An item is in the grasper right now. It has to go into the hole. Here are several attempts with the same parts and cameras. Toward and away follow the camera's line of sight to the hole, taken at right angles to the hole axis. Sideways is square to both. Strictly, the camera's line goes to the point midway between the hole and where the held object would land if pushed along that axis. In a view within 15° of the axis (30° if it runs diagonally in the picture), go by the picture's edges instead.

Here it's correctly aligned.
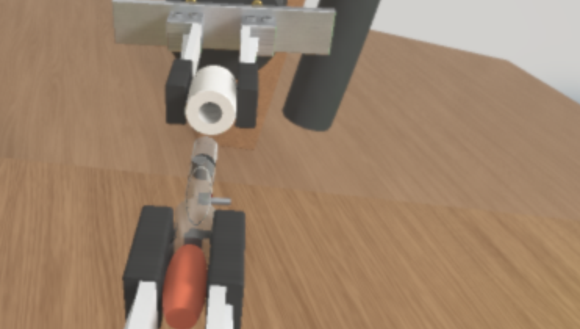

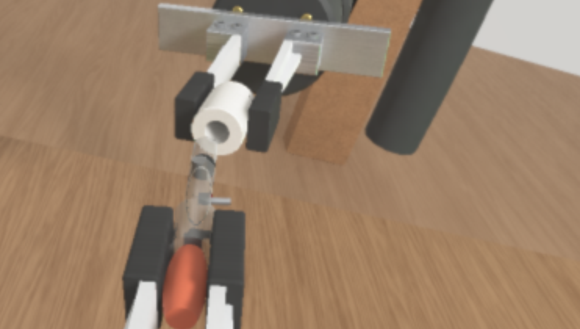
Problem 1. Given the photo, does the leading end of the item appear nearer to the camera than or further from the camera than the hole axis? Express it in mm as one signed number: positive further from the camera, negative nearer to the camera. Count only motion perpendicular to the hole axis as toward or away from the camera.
1.0
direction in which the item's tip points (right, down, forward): [0.05, -0.54, 0.84]

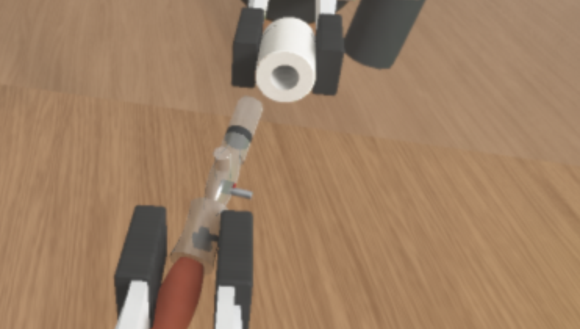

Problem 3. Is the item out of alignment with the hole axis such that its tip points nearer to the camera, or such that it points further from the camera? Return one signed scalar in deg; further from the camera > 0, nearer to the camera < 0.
-17

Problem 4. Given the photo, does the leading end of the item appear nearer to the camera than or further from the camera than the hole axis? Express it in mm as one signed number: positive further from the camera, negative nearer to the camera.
4.7
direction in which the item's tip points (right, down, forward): [0.30, -0.80, 0.52]

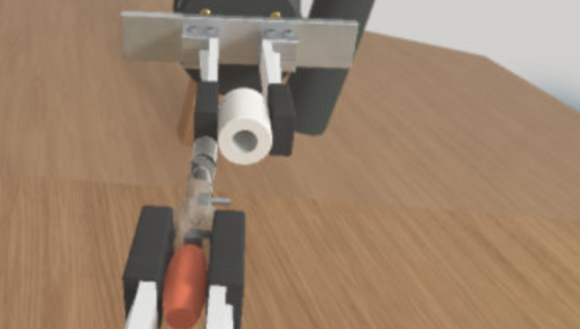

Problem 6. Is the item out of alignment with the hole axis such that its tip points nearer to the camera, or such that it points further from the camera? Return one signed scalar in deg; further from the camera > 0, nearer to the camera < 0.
0

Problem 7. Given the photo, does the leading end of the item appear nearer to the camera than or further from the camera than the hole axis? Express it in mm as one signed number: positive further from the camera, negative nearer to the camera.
-0.8
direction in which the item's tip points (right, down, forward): [0.05, -0.54, 0.84]

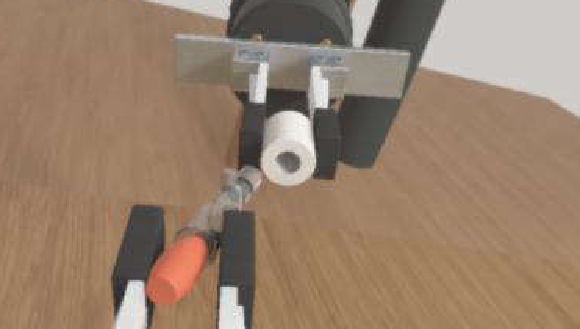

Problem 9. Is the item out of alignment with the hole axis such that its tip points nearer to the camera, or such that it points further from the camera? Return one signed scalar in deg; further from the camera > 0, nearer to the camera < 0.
10

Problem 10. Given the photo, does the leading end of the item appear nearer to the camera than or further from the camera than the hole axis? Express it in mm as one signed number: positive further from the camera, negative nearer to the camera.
2.8
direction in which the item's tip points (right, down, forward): [0.30, -0.33, 0.90]

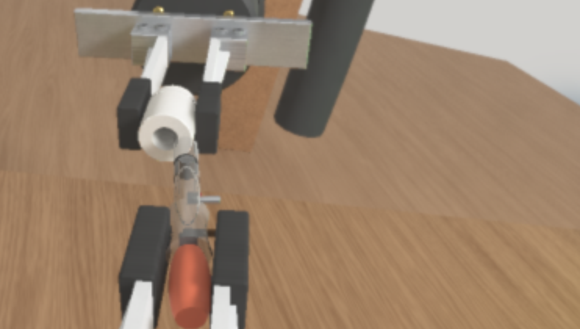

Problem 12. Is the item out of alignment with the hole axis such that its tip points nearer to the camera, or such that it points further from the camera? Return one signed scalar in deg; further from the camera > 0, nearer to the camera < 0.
2
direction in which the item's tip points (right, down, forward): [-0.07, -0.54, 0.84]
